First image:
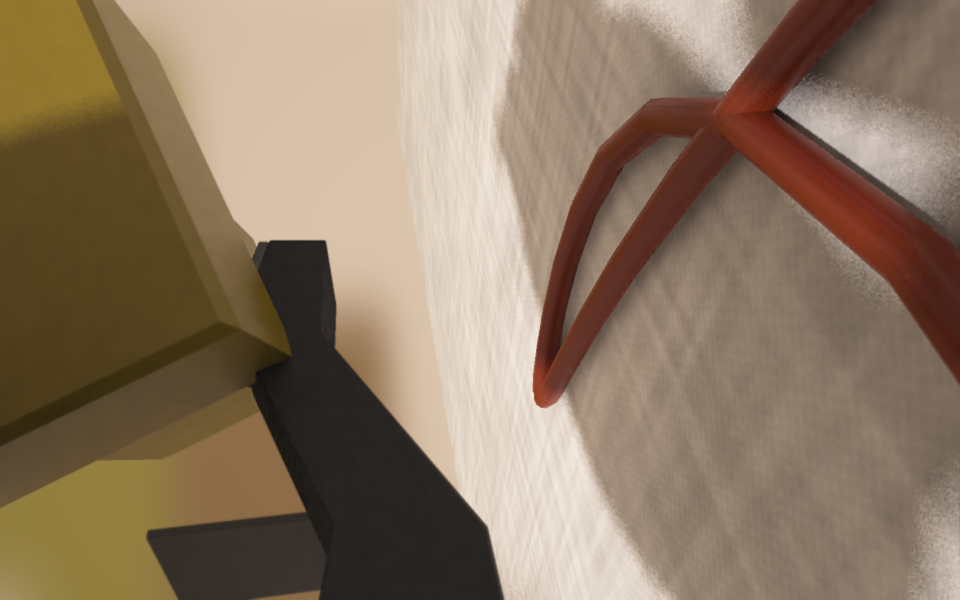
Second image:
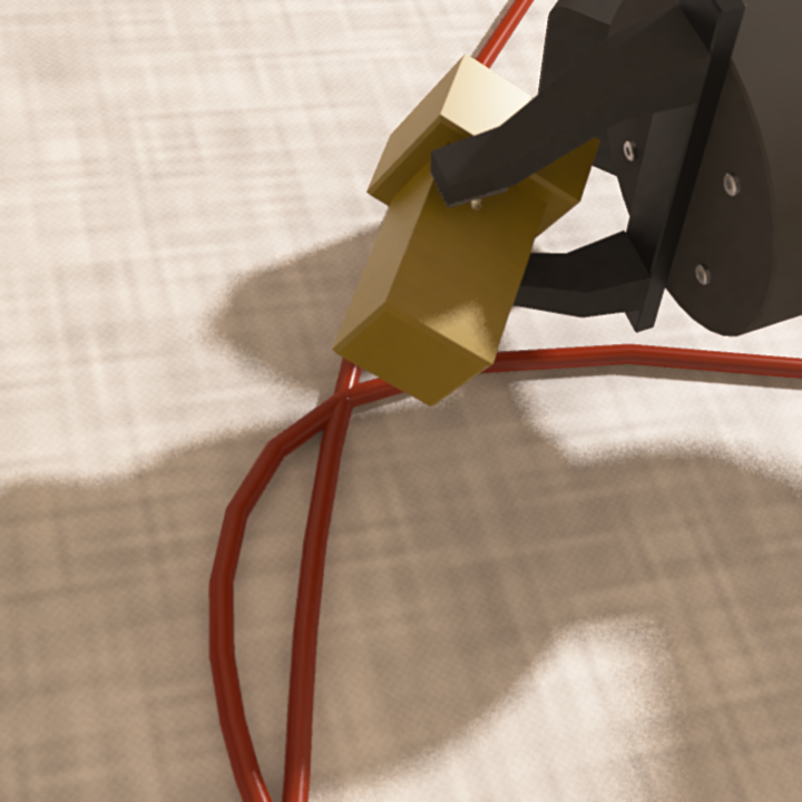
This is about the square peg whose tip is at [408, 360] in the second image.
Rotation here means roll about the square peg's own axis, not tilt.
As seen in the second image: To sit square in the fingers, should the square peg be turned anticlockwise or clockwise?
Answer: Anticlockwise

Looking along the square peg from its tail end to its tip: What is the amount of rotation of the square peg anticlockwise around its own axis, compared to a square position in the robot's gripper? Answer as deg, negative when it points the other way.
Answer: 27

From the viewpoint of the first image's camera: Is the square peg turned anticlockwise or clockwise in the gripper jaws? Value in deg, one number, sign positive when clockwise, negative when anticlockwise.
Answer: -27

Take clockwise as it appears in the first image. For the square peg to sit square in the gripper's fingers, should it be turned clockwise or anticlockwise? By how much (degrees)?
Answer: 27 deg clockwise
